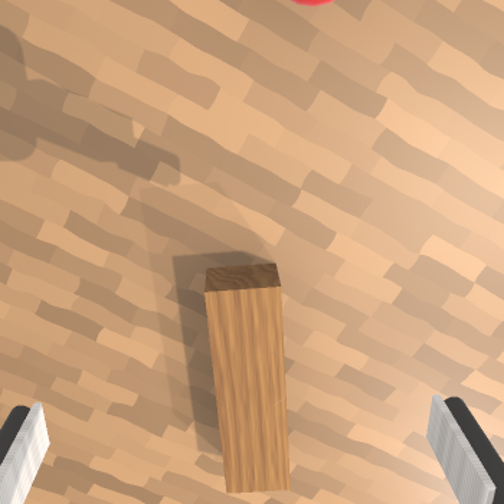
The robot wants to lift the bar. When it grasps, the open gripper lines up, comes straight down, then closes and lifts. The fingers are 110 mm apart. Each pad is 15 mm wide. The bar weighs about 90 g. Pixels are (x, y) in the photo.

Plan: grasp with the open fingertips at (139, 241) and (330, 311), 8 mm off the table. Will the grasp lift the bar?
No.
